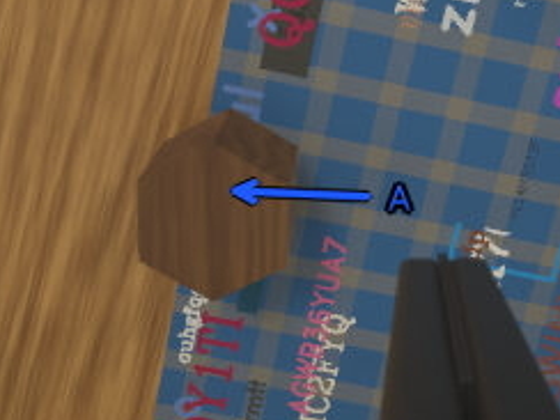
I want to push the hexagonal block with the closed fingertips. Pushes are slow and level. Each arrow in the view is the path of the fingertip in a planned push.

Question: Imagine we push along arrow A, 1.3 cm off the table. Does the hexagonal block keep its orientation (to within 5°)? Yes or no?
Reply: Yes
